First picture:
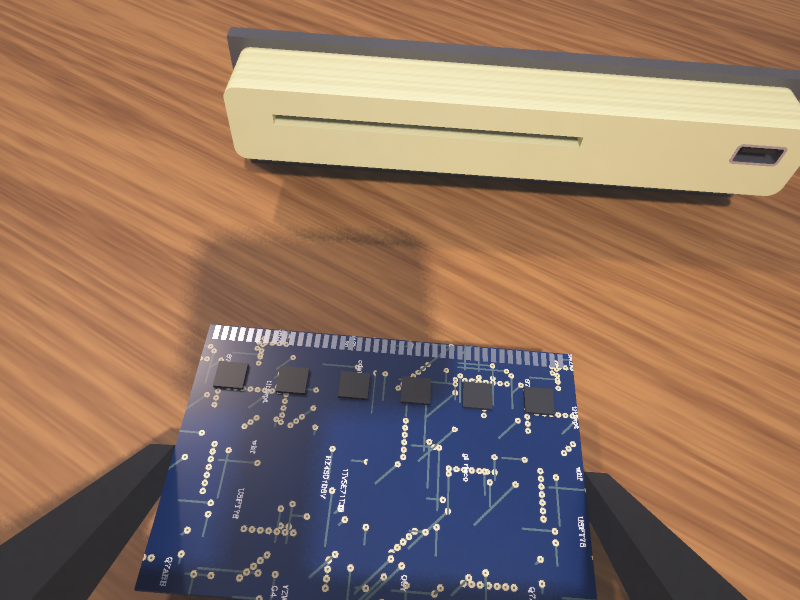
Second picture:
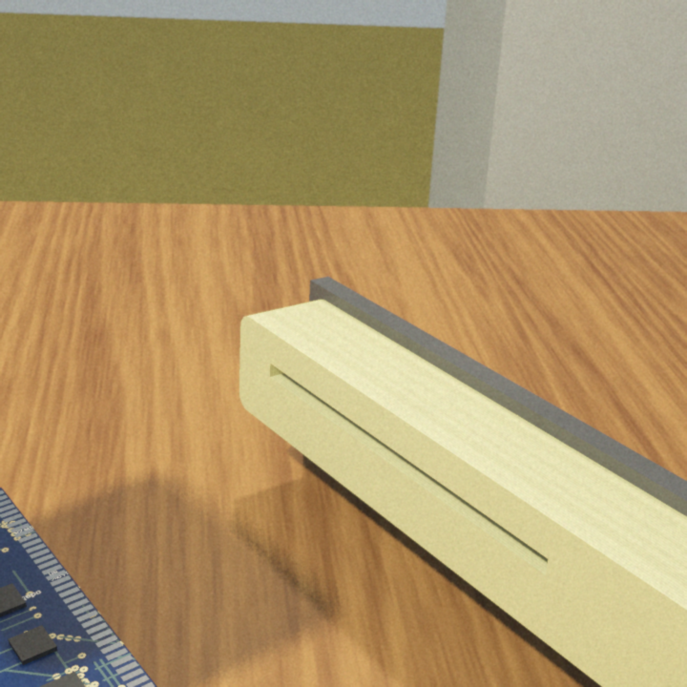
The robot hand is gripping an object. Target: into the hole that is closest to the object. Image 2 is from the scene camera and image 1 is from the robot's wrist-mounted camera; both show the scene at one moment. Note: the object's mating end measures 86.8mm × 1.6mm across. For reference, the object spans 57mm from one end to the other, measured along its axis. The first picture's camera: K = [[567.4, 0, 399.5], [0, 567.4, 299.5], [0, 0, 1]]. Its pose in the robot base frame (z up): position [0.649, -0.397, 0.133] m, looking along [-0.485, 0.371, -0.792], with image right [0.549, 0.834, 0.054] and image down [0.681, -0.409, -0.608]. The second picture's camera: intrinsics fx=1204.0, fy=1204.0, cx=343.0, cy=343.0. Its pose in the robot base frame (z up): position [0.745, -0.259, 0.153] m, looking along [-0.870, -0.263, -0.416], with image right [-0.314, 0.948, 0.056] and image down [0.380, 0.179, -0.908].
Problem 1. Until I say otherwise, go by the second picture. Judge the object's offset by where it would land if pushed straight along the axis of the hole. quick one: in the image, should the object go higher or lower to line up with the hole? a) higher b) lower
a
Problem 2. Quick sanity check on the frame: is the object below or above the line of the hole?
Below
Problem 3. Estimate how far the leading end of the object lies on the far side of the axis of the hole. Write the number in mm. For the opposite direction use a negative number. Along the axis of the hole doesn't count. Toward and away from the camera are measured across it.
+15
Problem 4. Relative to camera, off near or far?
Far
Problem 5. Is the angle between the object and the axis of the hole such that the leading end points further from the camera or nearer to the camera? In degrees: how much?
Nearer, 4°
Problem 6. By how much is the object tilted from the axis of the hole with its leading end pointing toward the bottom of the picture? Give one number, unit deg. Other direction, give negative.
-3
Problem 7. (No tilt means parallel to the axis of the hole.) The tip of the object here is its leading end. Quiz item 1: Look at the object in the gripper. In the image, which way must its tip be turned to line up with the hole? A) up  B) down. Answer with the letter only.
B
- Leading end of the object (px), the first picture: (391, 340)
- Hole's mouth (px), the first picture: (428, 131)
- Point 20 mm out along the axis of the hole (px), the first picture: (426, 177)
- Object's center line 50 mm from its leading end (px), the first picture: (371, 567)
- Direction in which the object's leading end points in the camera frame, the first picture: [0.07, -0.84, 0.54]
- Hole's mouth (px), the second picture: (389, 455)
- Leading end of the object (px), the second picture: (88, 601)
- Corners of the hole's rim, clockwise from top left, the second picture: (271, 363), (546, 557), (544, 574), (270, 377)
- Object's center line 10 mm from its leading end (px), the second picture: (36, 622)
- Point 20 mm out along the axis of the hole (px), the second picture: (307, 482)
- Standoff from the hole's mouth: 62 mm
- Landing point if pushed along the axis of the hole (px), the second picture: (365, 505)
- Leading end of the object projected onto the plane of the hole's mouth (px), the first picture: (402, 171)
